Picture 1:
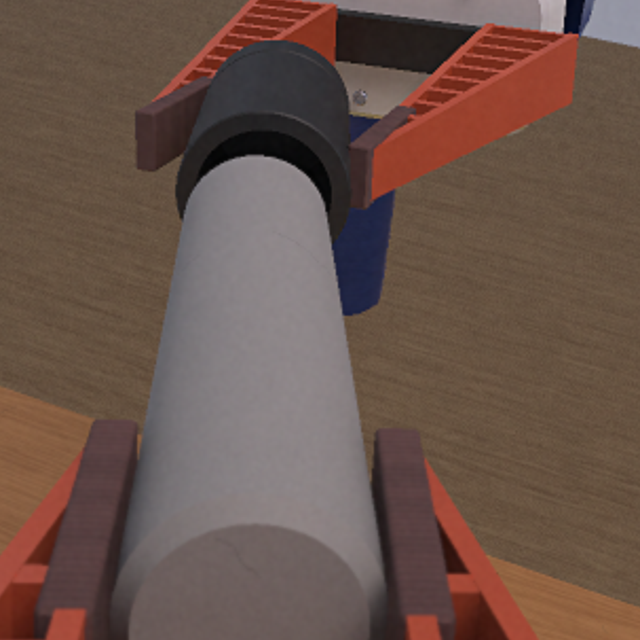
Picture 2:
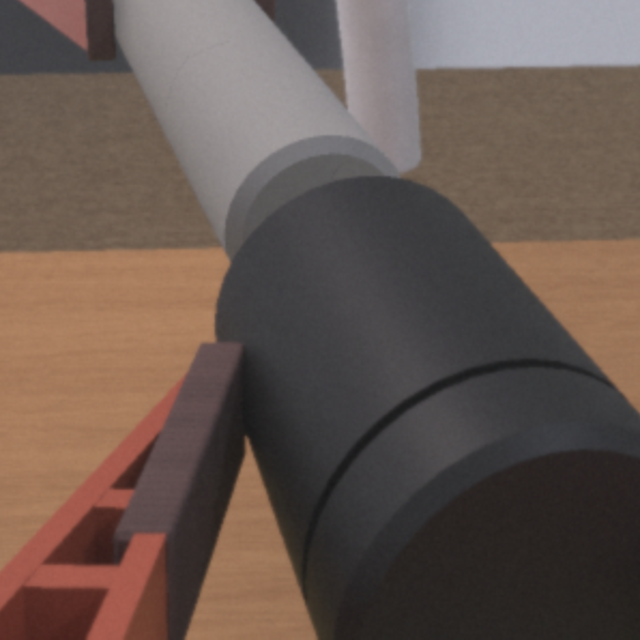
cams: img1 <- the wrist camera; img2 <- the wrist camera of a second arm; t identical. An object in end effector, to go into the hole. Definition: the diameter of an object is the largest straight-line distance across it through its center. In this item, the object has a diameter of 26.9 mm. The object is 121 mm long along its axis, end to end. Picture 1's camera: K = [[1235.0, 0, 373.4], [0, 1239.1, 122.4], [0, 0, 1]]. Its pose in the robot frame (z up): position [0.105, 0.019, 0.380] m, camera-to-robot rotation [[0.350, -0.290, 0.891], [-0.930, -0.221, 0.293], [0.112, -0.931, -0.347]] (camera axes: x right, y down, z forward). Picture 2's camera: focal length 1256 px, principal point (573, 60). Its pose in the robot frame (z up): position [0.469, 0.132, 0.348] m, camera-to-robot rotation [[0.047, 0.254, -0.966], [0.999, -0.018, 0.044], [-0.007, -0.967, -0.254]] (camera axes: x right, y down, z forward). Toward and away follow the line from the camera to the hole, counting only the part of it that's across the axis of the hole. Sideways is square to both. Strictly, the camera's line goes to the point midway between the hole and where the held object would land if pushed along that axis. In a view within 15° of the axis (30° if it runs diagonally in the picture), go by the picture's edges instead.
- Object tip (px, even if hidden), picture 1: (255, 221)
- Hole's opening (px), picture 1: (263, 195)
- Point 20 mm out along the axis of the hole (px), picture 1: (257, 233)
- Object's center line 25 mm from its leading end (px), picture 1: (255, 268)
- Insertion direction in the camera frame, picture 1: [-0.02, -0.30, 0.95]
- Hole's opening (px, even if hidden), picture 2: (357, 305)
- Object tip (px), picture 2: (322, 227)
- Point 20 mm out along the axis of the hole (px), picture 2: (320, 242)
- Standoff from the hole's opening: 20.0 mm
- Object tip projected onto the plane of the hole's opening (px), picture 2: (359, 287)
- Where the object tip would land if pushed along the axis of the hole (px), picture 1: (262, 184)

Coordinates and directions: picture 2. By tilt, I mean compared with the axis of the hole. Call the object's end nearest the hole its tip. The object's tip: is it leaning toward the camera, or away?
away

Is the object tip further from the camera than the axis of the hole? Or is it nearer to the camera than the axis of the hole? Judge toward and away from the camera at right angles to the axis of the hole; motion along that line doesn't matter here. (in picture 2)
Nearer

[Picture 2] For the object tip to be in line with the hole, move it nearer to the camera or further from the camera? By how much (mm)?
2.0 mm further

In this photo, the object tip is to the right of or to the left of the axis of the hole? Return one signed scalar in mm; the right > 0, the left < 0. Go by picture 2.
+1.4

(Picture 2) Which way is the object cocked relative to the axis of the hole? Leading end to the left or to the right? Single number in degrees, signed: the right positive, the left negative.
+1.3

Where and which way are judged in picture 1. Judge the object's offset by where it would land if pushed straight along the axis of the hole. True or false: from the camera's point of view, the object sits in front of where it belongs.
True
